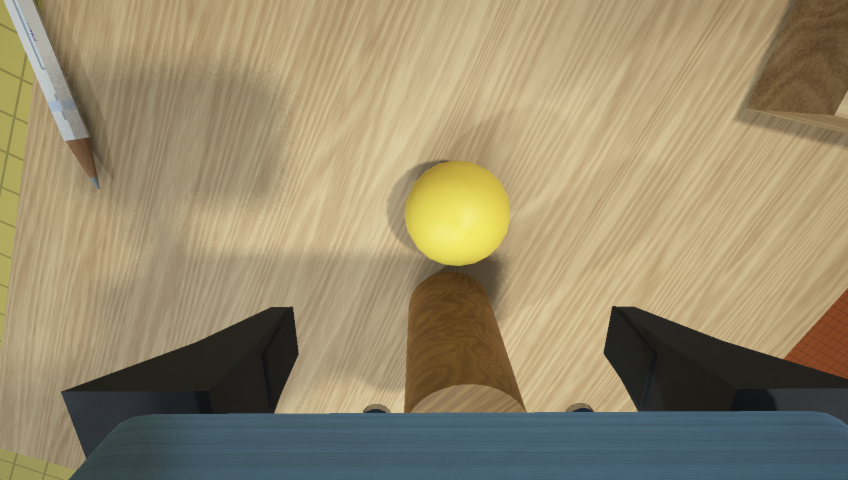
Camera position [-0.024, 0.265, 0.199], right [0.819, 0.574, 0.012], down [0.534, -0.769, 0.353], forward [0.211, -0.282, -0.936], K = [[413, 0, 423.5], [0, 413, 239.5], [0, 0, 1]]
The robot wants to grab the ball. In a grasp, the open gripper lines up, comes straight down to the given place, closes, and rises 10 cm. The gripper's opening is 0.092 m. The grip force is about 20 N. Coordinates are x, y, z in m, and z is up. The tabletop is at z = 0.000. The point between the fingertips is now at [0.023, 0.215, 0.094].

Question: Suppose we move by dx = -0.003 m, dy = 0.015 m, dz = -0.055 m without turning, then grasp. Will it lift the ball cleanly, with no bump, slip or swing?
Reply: No.

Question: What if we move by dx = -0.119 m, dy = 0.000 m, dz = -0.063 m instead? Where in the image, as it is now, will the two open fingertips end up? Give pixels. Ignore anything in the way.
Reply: [63, 83] and [309, 84]

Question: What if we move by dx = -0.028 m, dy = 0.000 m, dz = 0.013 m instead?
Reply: [181, 304] and [547, 303]
